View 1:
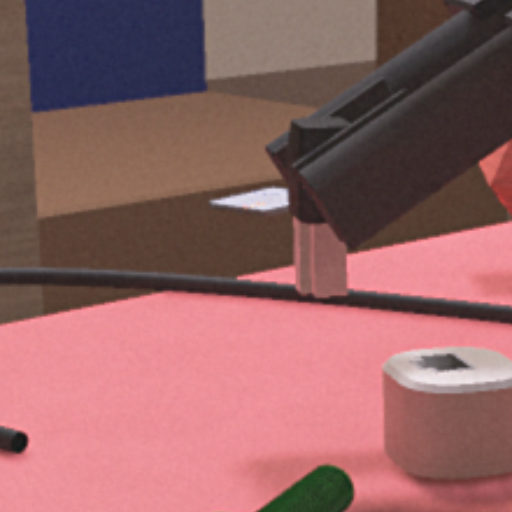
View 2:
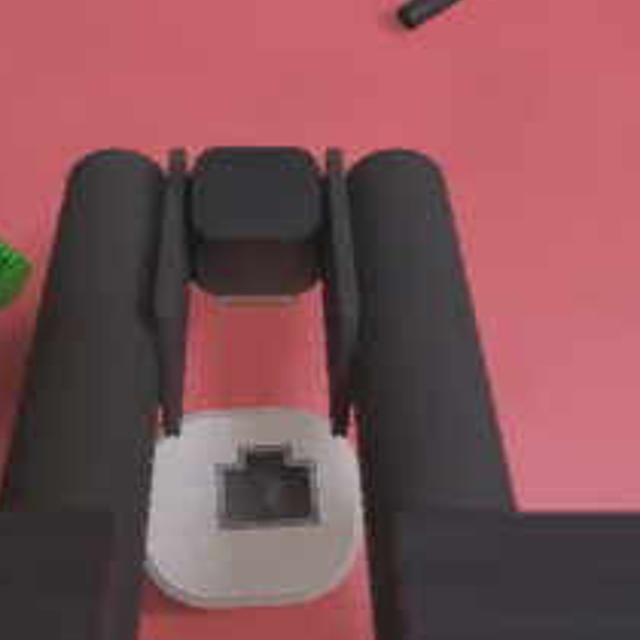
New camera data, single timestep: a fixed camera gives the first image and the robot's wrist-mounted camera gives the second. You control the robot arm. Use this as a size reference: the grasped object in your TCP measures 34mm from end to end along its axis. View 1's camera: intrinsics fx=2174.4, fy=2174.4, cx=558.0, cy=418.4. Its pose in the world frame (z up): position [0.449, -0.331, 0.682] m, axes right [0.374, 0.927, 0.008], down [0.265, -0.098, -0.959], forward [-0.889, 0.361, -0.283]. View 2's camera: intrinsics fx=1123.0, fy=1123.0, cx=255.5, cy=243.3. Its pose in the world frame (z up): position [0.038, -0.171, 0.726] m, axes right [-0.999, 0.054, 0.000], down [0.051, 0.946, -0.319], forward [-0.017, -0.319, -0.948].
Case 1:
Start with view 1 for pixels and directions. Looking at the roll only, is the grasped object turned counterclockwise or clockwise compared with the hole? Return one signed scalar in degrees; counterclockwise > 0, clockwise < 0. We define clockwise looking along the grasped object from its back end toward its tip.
-3
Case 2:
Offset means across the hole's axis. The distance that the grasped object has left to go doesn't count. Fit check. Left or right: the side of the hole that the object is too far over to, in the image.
Left
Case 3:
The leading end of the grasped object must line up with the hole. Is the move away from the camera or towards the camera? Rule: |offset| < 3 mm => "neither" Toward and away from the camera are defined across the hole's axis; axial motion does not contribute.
Away
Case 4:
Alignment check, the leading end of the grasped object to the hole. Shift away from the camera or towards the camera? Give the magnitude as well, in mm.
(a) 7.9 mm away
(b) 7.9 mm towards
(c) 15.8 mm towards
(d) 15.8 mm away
a
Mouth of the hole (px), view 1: (445, 362)
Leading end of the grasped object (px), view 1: (324, 289)
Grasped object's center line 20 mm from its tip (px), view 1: (322, 191)
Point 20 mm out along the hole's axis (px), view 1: (444, 268)
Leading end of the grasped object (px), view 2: (256, 283)
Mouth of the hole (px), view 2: (267, 494)
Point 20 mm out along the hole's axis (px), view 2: (268, 476)
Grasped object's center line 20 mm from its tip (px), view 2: (256, 234)
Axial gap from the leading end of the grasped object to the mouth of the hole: 17.5 mm
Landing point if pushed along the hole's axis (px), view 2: (256, 317)
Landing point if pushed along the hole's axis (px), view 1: (326, 374)
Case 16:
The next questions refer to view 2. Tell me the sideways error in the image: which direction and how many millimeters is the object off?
Left, 1.6 mm
